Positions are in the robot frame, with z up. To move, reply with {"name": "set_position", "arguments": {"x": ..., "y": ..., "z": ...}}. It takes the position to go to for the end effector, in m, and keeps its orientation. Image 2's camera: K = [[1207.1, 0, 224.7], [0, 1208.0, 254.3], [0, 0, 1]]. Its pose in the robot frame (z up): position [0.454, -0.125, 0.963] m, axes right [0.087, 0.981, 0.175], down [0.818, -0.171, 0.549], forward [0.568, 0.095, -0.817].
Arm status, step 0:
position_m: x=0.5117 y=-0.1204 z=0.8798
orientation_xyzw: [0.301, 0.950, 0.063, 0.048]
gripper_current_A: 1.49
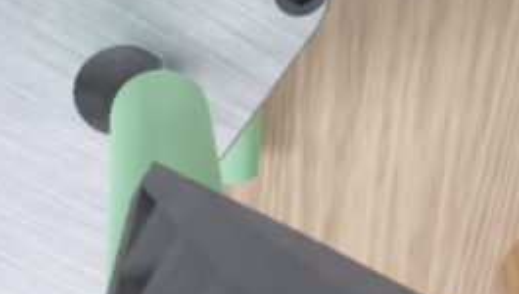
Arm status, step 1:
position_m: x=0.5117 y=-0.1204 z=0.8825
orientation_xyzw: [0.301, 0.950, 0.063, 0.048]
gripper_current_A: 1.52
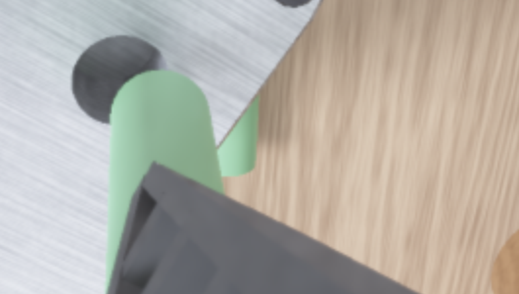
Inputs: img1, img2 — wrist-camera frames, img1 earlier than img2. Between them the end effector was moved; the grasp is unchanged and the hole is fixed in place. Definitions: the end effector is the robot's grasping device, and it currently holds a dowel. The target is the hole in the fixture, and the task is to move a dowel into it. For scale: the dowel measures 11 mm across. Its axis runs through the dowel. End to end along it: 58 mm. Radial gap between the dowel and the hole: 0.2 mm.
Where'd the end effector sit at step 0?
x=0.5117 y=-0.1204 z=0.8798
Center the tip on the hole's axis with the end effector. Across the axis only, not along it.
{"name": "set_position", "arguments": {"x": 0.5101, "y": -0.1239, "z": 0.8825}}
